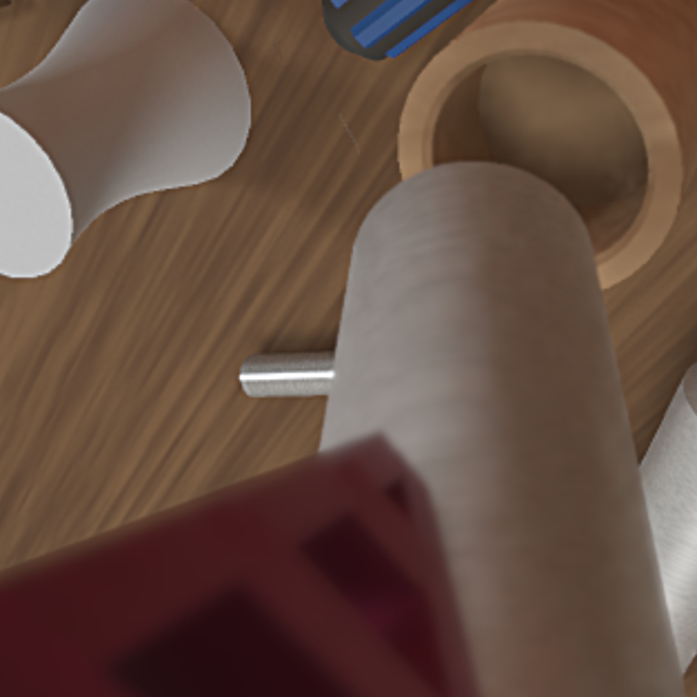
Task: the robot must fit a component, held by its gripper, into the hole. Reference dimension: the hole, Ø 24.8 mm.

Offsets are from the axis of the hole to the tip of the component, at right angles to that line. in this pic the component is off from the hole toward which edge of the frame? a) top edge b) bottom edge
b

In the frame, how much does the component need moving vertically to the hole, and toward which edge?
4 mm, toward the top edge
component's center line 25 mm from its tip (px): [475, 415]
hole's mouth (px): [534, 169]

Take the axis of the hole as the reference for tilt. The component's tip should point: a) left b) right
b

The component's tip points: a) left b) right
a
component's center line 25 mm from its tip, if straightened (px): [375, 402]

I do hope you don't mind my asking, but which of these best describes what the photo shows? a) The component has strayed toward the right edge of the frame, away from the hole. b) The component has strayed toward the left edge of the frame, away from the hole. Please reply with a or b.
b

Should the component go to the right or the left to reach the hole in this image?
The right
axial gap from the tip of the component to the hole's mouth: 17 mm
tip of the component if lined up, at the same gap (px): [488, 235]
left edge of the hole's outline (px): [428, 154]
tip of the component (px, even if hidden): [472, 264]
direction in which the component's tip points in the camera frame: [0.01, -0.57, 0.82]
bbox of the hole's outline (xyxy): [429, 57, 646, 269]
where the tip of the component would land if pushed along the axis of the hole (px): [519, 196]
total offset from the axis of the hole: 4 mm
